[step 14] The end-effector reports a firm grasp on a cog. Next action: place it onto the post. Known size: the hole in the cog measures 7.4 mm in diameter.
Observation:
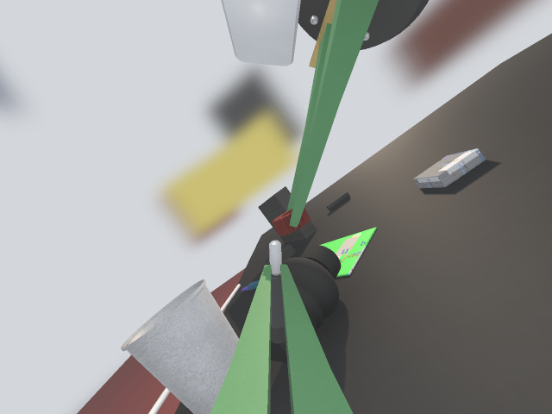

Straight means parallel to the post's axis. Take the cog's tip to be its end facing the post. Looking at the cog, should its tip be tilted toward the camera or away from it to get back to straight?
toward

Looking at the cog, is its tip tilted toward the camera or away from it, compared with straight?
away

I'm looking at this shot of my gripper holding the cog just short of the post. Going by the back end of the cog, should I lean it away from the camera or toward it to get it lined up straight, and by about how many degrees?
Away from the camera, 4.7°

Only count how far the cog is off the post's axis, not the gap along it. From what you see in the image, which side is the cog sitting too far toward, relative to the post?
The right

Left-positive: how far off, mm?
-10.8 mm

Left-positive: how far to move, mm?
10.8 mm

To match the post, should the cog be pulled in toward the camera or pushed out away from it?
Pulled in

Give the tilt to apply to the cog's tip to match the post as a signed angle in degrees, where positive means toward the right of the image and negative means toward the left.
-27.1°

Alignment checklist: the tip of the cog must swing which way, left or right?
left
